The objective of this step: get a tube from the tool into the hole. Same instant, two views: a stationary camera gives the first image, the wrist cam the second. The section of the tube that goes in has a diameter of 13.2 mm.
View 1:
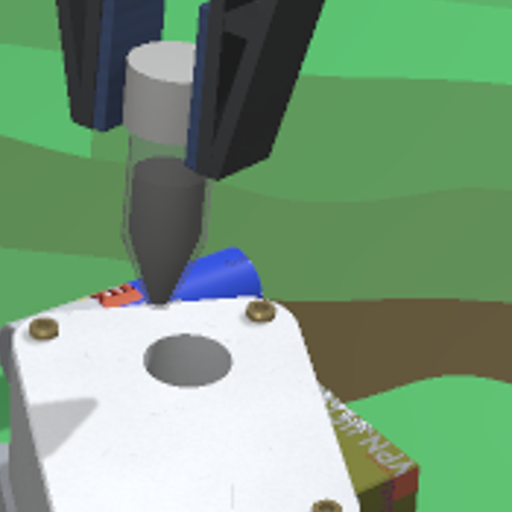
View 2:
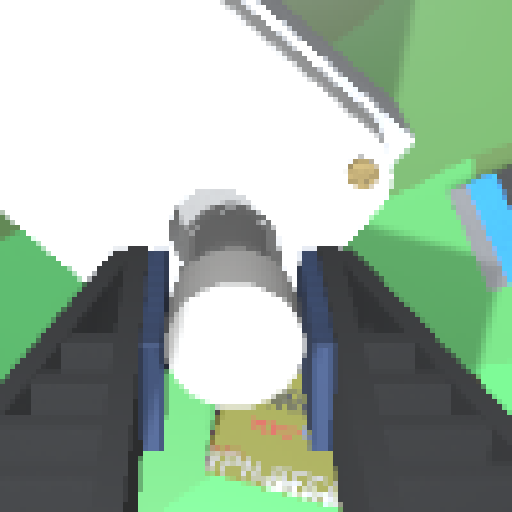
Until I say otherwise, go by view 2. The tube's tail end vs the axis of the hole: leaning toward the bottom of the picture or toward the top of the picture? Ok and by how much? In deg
Down, 9°
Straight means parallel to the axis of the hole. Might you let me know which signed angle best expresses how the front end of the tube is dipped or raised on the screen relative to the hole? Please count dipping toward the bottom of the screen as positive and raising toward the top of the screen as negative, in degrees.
-9°
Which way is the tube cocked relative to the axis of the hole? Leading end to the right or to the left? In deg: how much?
Left, 4°
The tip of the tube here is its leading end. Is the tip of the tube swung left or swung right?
It's swung left.
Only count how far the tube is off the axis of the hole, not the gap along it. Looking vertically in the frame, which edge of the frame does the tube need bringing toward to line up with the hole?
The bottom edge
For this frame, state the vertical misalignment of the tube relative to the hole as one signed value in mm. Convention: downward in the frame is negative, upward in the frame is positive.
+4.7 mm
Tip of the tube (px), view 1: (157, 306)
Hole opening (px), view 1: (187, 360)
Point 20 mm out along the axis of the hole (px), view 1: (192, 256)
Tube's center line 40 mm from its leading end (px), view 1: (179, 68)
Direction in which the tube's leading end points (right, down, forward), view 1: [-0.11, 0.91, 0.39]
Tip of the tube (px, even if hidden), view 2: (229, 217)
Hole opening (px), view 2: (215, 231)
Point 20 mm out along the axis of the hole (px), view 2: (207, 263)
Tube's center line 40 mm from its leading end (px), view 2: (234, 342)
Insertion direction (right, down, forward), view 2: [0.07, -0.20, 0.98]
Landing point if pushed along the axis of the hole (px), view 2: (233, 200)
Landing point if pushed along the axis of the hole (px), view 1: (155, 367)
